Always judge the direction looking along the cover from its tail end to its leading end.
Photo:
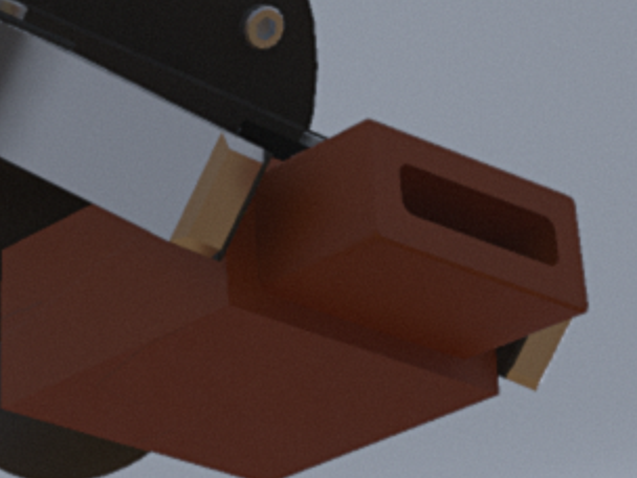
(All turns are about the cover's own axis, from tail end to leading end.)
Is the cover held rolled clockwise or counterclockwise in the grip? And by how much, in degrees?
3.5° clockwise
